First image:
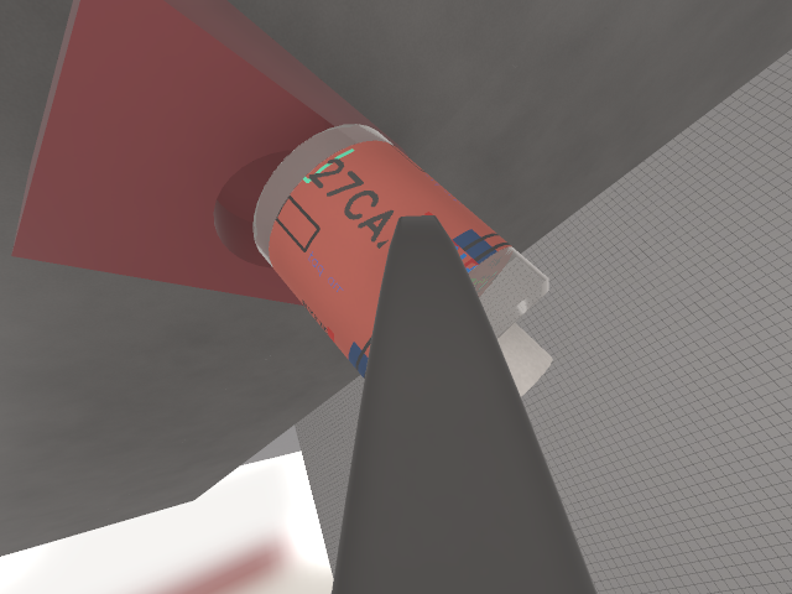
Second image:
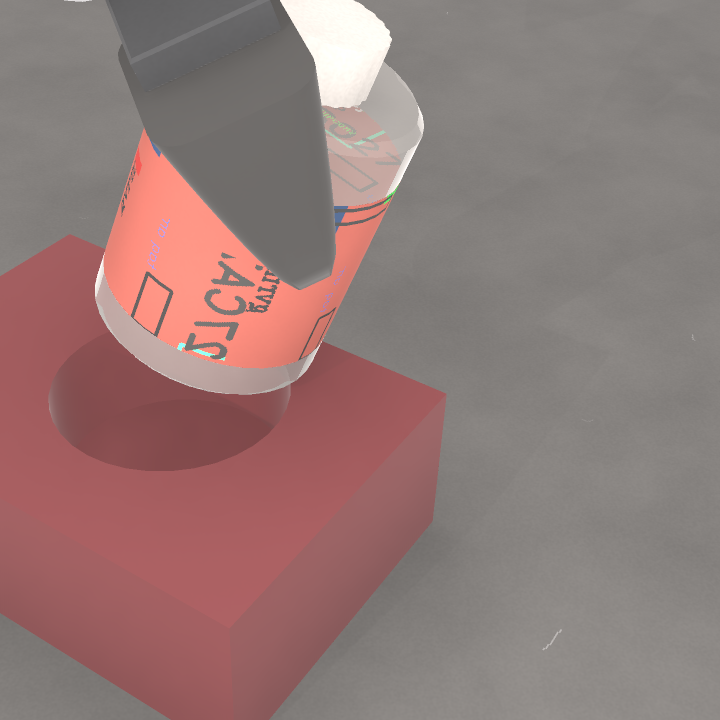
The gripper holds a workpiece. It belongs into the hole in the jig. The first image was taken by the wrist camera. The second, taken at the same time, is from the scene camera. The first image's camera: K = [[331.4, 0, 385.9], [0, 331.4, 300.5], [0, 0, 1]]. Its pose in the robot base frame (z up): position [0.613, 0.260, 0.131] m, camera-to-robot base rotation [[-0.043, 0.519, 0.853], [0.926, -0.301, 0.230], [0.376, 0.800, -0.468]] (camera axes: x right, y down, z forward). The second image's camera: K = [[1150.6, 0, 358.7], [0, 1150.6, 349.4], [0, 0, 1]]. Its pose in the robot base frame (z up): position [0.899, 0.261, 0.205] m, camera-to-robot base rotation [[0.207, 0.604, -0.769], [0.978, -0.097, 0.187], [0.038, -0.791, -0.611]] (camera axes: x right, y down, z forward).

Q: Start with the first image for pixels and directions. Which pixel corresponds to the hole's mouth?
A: (297, 218)

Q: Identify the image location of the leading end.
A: (325, 201)

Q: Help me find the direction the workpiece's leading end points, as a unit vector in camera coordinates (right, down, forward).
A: [-0.65, -0.70, 0.29]

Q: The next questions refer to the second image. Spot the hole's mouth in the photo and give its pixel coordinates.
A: (171, 388)

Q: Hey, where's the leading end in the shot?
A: (206, 319)

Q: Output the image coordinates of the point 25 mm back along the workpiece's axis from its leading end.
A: (240, 233)

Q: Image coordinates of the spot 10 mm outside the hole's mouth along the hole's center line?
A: (168, 352)

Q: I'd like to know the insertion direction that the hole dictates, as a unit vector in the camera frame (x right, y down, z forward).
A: [-0.04, 0.79, 0.61]

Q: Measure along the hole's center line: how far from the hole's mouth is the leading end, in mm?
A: 8.8 mm

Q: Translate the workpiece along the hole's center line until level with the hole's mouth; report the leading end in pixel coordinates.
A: (207, 349)

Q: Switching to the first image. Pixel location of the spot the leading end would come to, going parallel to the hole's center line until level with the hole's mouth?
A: (318, 183)

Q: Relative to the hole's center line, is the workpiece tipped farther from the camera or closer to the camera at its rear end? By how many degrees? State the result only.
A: 8 deg farther

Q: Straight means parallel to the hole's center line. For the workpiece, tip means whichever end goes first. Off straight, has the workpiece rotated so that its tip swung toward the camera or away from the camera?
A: Toward the camera

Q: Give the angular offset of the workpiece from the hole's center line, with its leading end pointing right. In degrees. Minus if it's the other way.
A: -18

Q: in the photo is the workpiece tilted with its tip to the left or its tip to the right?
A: left

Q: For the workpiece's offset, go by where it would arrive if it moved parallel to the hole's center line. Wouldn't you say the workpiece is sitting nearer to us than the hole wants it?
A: Yes

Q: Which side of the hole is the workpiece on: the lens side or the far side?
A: the lens side
